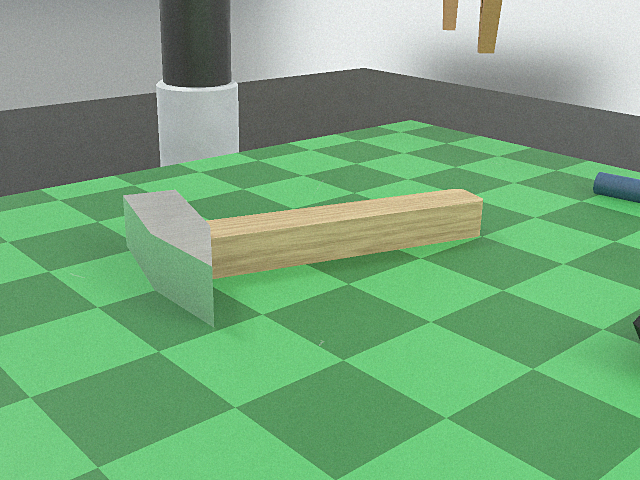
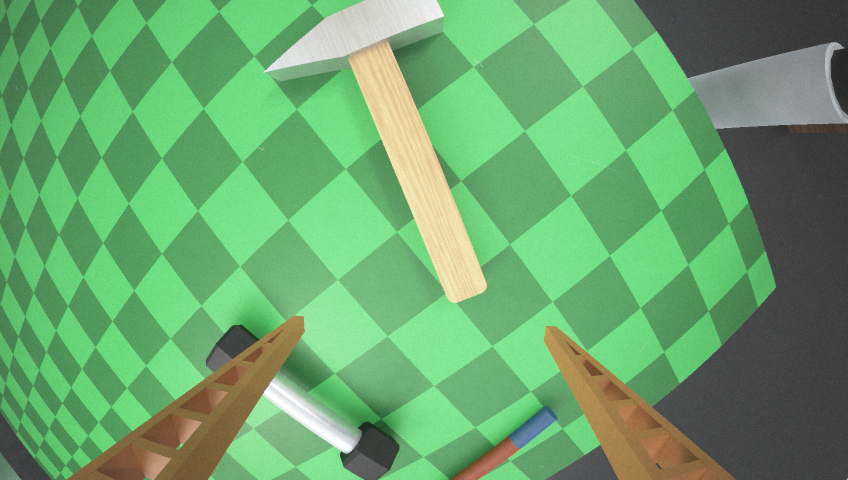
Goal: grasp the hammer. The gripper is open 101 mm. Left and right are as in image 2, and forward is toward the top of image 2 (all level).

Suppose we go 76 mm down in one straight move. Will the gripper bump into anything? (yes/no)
no
